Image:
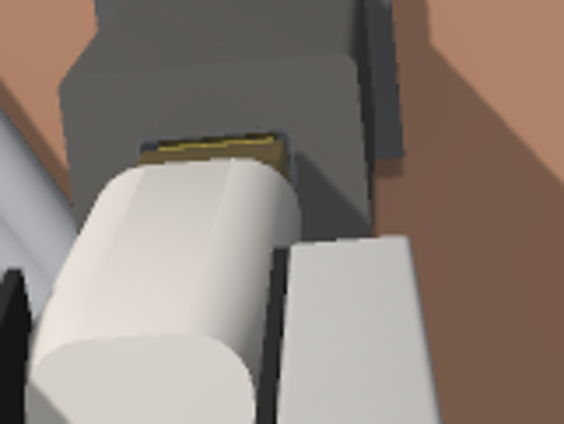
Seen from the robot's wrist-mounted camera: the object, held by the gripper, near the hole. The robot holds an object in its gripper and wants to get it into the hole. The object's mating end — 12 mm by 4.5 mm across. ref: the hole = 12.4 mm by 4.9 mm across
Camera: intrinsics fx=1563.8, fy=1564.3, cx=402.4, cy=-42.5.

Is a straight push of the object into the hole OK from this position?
Yes. It's lined up and straight, so push it straight in.
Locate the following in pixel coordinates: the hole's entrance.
[216, 164]
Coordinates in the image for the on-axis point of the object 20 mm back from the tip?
[185, 267]
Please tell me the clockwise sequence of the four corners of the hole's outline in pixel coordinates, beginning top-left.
[139, 142], [287, 130], [293, 186], [146, 197]
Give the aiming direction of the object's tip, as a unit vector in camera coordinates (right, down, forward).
[-0.01, -0.21, 0.98]
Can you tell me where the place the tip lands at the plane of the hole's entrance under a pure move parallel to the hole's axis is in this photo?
[217, 165]
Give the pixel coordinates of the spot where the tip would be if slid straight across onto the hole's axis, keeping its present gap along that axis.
[214, 169]
